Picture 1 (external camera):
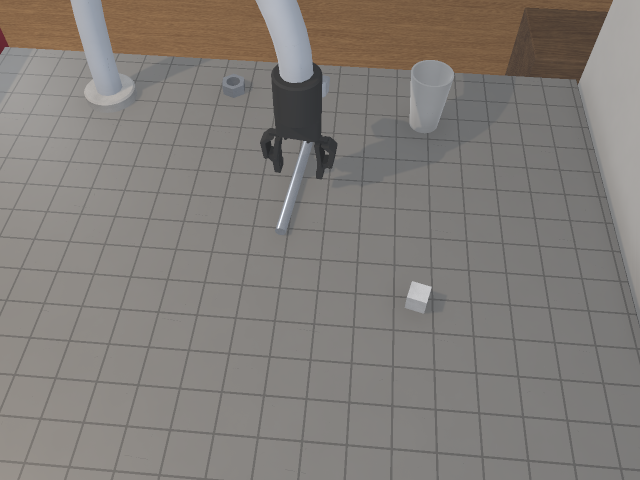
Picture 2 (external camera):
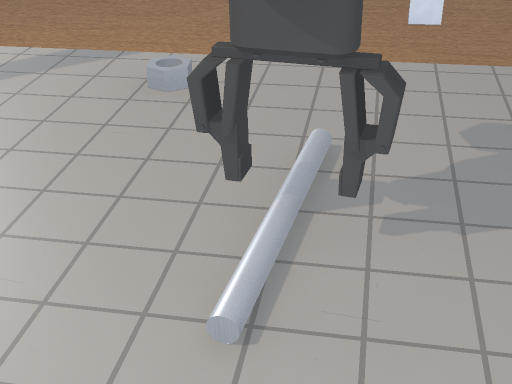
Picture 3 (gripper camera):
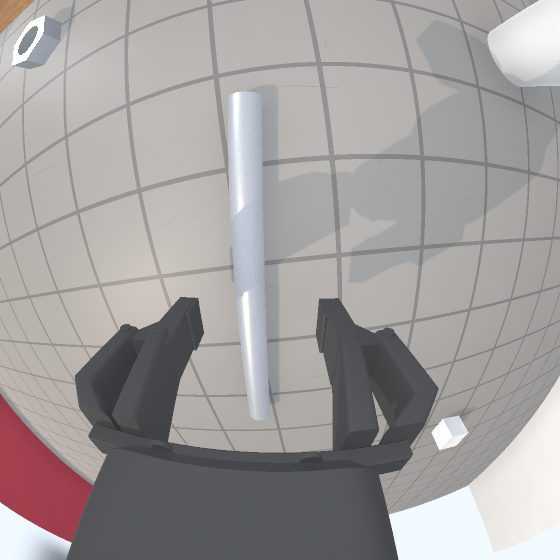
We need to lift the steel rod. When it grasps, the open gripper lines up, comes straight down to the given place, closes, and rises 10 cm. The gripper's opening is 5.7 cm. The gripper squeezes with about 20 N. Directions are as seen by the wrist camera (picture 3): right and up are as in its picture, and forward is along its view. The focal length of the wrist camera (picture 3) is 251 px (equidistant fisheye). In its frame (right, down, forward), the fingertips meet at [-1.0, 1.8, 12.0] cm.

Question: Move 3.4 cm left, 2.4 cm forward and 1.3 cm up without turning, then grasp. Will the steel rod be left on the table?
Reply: Yes

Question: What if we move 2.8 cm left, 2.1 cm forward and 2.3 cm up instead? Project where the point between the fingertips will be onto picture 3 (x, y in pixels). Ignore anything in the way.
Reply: [212, 271]

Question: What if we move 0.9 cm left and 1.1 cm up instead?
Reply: [239, 293]

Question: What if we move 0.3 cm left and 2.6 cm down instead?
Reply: [252, 368]

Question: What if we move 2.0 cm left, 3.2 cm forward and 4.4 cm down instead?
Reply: [232, 375]

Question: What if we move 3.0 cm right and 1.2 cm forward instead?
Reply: [316, 313]

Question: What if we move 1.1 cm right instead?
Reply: [281, 317]
